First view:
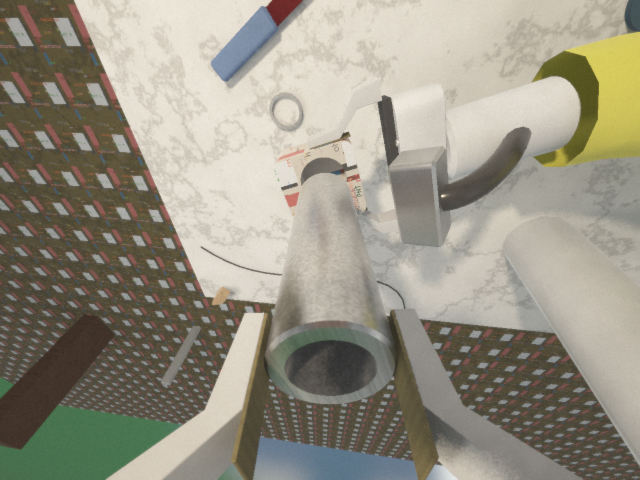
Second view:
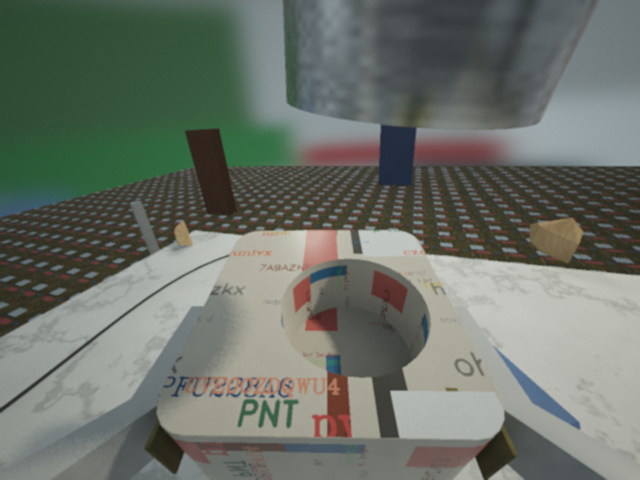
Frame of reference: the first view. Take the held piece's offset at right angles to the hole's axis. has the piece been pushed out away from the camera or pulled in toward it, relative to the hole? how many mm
pulled in toward the camera, 4.5 mm
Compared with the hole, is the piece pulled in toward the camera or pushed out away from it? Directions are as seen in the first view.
Pulled in
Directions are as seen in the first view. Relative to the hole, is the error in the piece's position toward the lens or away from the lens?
Toward the lens
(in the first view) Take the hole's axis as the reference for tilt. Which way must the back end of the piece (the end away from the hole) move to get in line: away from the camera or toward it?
Away from the camera
